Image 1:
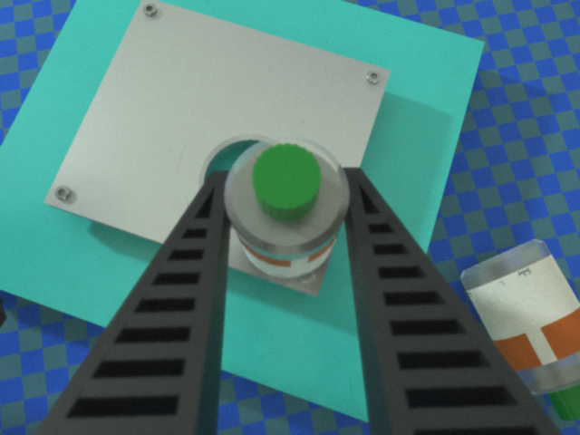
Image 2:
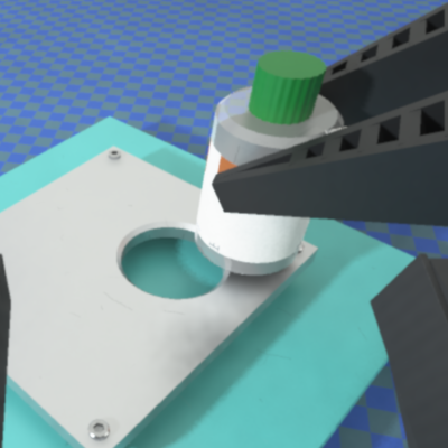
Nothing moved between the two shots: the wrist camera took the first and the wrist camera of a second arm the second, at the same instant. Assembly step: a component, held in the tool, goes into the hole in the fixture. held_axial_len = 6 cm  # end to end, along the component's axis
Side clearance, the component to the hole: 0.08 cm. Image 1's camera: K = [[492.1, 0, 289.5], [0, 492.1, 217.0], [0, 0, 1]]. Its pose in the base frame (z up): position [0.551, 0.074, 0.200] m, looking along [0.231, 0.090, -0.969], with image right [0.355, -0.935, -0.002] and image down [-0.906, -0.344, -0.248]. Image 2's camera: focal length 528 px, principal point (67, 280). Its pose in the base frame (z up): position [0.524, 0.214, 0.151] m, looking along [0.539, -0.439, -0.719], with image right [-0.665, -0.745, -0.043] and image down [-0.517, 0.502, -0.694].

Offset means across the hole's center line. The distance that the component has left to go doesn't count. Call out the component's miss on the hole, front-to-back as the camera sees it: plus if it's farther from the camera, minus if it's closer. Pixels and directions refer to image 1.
-21.5 mm
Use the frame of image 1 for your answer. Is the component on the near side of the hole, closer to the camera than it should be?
Yes
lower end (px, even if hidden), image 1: (287, 232)
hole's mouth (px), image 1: (249, 181)
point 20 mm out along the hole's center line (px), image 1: (244, 161)
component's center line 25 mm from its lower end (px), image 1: (287, 214)
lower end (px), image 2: (244, 244)
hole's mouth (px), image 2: (172, 257)
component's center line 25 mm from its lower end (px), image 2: (260, 181)
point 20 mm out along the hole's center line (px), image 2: (179, 209)
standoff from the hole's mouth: 1.7 mm
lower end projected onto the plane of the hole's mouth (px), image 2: (243, 248)
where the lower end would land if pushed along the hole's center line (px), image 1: (287, 233)
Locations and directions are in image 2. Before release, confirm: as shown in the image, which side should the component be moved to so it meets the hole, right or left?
Left
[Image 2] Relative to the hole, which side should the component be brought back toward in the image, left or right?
Left
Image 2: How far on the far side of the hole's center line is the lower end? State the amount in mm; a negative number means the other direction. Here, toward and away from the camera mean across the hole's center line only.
10.4
